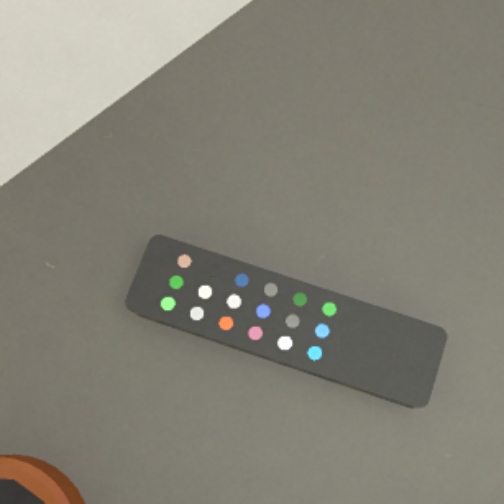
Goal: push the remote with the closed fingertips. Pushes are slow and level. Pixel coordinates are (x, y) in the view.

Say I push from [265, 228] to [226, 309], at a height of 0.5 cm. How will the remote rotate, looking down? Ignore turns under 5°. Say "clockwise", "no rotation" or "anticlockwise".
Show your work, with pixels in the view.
In the view, it goes mostly down.
The center of mass is at [285, 321].
The push's line passes left of the center of mass.
Pushing down, left of the center of mass, turns it counterclockwise.
Answer: anticlockwise
